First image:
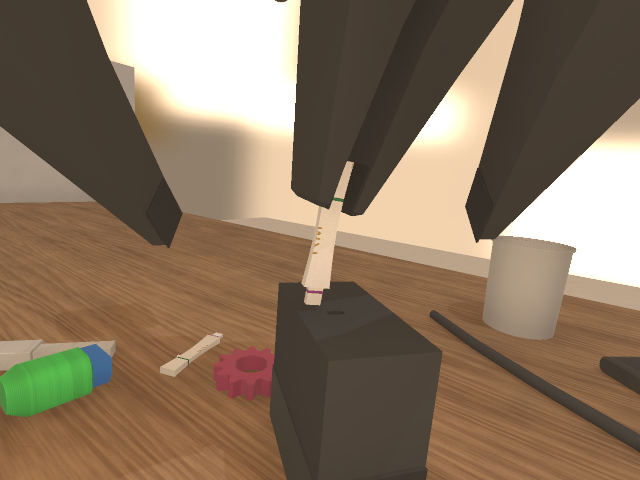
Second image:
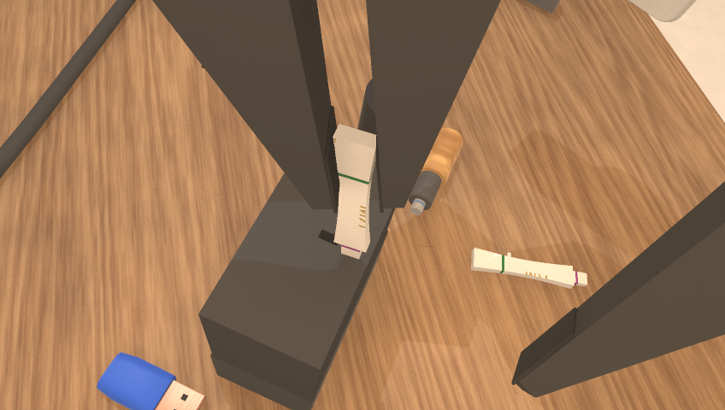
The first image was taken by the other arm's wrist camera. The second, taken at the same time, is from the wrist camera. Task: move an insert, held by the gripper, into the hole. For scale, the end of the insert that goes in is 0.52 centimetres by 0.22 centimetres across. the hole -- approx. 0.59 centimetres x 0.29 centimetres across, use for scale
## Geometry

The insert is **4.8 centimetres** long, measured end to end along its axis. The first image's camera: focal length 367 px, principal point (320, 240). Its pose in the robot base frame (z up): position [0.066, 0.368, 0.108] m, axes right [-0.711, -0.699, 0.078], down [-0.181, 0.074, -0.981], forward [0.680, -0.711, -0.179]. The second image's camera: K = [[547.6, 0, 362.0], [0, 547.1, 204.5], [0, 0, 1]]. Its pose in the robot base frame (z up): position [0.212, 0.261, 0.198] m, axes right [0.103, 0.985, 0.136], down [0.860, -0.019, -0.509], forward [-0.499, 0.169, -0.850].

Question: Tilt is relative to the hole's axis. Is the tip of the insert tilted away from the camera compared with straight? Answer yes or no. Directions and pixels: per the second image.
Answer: no
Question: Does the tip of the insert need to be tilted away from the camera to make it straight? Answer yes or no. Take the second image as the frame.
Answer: yes
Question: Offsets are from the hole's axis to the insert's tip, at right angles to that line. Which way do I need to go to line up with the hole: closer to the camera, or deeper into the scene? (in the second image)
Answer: Deeper into the scene.
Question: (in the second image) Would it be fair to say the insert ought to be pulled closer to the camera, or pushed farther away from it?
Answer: pushed
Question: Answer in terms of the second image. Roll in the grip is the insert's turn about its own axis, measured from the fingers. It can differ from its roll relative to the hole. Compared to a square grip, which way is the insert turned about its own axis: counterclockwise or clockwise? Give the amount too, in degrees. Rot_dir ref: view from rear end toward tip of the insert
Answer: Clockwise, 18 deg
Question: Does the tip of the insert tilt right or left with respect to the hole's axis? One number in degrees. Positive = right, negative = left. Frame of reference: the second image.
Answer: 6
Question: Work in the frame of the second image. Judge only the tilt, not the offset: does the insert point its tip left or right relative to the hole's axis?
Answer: Right
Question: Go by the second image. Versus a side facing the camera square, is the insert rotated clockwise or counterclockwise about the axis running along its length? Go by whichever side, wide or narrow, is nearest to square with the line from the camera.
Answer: Clockwise
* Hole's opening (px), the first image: (335, 312)
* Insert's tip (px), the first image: (312, 303)
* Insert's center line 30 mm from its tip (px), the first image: (328, 216)
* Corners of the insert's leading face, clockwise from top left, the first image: (303, 302), (318, 303), (320, 305), (305, 304)
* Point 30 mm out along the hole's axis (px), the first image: (343, 224)
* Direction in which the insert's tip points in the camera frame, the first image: [-0.18, 0.97, 0.15]
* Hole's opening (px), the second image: (329, 237)
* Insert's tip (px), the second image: (351, 253)
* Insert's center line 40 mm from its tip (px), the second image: (355, 162)
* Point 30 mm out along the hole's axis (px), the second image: (340, 178)
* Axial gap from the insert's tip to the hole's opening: 2 mm
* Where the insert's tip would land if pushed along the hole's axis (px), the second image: (350, 256)
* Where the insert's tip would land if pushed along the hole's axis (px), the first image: (311, 310)
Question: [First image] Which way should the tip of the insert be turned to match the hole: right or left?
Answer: Right
